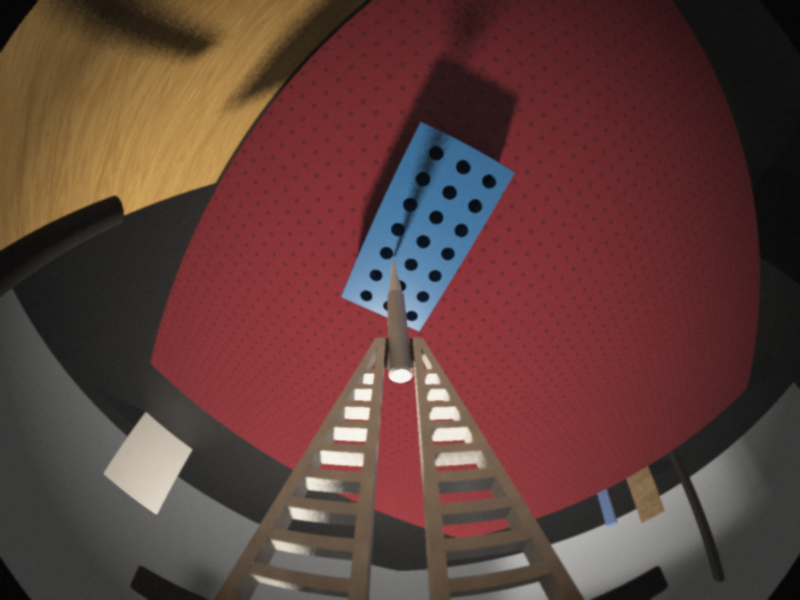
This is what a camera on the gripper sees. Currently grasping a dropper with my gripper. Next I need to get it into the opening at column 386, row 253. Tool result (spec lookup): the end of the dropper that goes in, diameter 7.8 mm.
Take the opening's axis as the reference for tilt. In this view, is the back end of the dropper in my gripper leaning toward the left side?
No
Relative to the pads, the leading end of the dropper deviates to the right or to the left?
Left
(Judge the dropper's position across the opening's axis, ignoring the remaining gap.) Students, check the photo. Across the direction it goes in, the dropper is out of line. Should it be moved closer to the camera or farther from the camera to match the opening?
Closer
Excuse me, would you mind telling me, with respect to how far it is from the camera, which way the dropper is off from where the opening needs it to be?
Too far from the camera
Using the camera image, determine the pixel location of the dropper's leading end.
[393, 261]
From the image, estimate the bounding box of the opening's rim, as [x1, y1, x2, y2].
[379, 246, 393, 259]
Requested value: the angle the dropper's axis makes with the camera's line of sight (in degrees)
25°
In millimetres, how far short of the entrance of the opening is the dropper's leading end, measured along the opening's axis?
2.7 mm
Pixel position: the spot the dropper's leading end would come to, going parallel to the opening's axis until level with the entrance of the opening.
[393, 259]
